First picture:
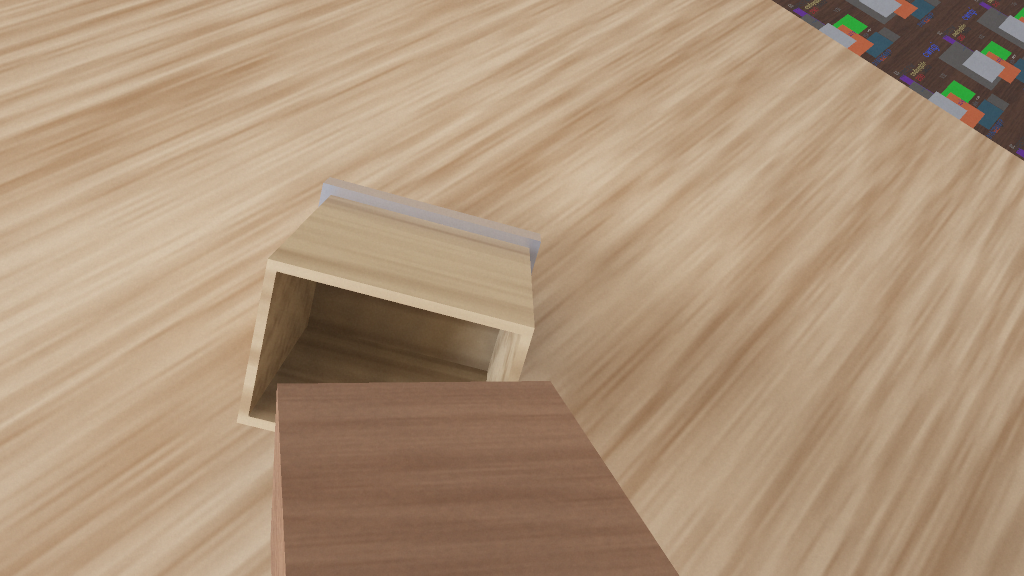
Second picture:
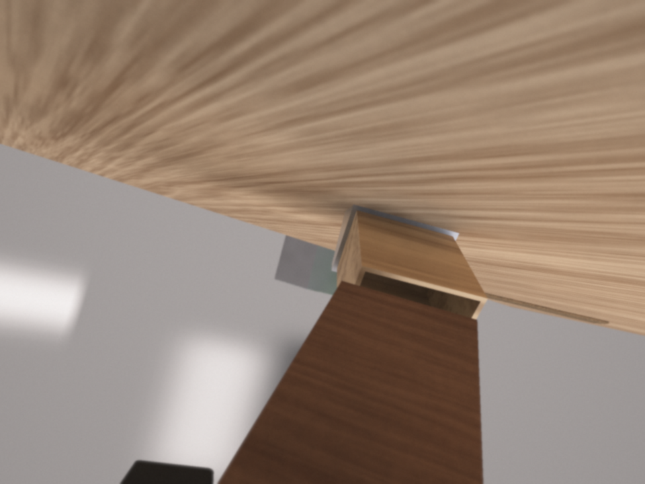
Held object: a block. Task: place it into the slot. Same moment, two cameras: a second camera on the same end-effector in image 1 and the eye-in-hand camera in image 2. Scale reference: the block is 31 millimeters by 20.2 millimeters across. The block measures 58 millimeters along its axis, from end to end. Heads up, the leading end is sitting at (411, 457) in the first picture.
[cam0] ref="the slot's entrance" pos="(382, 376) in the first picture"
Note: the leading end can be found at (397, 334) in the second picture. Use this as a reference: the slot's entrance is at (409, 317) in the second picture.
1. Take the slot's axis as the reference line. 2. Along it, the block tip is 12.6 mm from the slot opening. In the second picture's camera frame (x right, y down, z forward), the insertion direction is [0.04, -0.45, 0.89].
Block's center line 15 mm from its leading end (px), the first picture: (436, 541)
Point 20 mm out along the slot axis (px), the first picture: (354, 455)
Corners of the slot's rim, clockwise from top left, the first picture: (276, 271), (521, 334), (480, 472), (248, 416)
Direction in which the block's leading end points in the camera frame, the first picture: [-0.27, -0.38, 0.88]
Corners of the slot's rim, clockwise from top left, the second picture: (365, 271), (480, 301), (448, 359), (341, 333)
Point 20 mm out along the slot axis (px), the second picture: (422, 372)
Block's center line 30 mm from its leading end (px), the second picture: (370, 432)
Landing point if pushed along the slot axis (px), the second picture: (391, 303)
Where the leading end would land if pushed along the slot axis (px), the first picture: (422, 408)
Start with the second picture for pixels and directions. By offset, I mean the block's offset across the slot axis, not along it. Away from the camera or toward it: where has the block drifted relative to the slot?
Toward it
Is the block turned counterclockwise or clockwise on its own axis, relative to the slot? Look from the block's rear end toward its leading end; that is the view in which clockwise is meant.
Counterclockwise
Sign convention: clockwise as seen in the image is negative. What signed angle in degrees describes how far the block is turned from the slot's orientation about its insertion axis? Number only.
8
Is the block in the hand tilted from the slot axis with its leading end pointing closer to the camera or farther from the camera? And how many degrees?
Farther, 8 degrees
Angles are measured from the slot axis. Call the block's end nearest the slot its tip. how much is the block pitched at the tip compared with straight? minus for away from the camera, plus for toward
-8°
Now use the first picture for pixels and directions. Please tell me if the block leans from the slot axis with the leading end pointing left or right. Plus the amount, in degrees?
Left, 17 degrees
